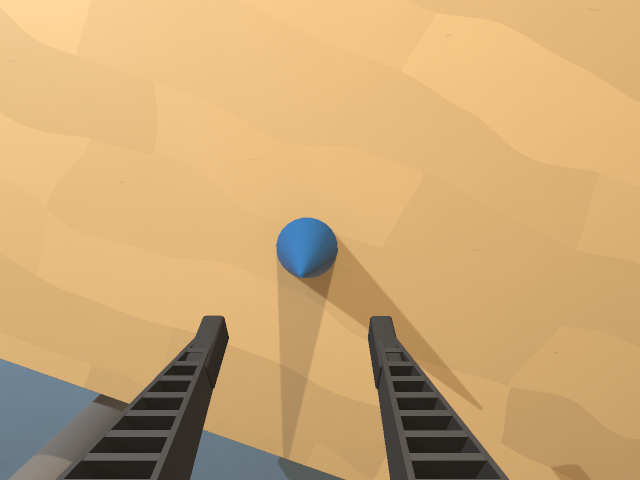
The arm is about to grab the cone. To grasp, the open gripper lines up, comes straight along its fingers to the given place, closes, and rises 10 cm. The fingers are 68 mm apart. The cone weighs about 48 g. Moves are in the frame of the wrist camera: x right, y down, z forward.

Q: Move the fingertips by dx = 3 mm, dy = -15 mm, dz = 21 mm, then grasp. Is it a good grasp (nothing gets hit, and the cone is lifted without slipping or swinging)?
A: No.
